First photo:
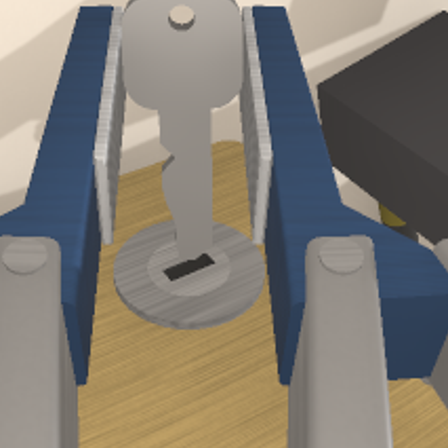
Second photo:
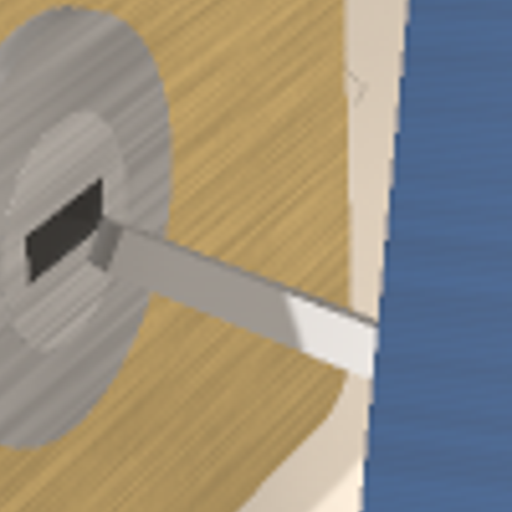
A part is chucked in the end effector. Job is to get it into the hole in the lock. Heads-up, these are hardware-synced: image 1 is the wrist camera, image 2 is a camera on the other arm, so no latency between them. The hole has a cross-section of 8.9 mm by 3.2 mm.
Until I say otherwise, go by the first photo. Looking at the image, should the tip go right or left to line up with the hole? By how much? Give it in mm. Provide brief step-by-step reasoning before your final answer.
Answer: Tip at (188, 255), hole at (189, 266)
Gap along the axis ≈ 2.6 mm
Pushed straight in, it lands at (188, 266)
Its miss has a component of 0.8 px left
Scale that way ≈ 5.76 px/mm
Offset = 0.8 / 5.76 = 0.1 mm
So: right, 0.1 mm
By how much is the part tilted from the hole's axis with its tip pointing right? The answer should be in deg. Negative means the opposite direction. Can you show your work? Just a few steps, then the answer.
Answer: Tip at (188, 255)
30 mm back along its center line: (183, 93)
If it were straight, that would be at (187, 107)
The difference has a component of 3.3 px left
At about 6.53 px/mm, that's 3.3 / 6.53 = 0.5 mm
Its rear end leans asin(0.5 / 30) = 1° that way, so its tip points right
So: 1
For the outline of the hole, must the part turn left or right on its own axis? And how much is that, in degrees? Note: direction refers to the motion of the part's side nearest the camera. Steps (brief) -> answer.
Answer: Across its tip, its midline runs from (180, 255) to (195, 255)
Matched to the hole, that would run from (181, 257) to (194, 253)
So it's rolled about 31° left
So: right, 31°
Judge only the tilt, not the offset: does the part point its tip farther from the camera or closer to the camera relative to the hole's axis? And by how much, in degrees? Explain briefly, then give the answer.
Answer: If it were straight, the part would be seen about 47° from end-on
It's seen about 57° from end-on
Its rear end leans 57 - 47 = 10° farther from the camera, so its tip points closer to the camera
So: closer, 10°
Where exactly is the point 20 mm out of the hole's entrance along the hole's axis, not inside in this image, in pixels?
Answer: (188, 175)
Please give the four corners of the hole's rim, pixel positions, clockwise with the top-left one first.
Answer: (161, 270), (205, 252), (215, 263), (171, 281)
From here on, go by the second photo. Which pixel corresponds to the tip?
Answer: (103, 241)
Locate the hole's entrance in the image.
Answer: (65, 230)
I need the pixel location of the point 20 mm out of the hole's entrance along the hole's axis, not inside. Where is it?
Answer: (368, 291)
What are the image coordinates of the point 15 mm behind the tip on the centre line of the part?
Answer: (321, 328)
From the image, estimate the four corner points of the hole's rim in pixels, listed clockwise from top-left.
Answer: (24, 236), (101, 176), (104, 224), (28, 286)
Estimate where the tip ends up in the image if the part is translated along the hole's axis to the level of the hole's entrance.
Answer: (65, 233)
